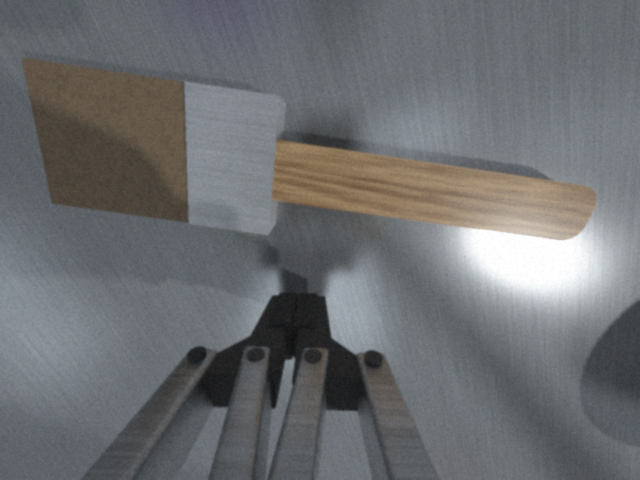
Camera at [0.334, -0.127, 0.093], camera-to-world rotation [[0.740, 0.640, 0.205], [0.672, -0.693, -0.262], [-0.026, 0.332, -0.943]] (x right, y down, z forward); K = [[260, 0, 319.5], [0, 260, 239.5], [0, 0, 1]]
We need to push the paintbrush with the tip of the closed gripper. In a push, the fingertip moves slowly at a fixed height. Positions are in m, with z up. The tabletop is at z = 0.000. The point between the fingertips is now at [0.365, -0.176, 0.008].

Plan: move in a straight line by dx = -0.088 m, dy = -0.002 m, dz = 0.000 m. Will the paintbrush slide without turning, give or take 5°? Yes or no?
No

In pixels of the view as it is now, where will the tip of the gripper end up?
[82, 148]

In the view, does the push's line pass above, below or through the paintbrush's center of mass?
Below it

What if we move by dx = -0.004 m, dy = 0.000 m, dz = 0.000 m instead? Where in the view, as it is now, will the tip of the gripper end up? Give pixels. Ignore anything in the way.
[289, 301]
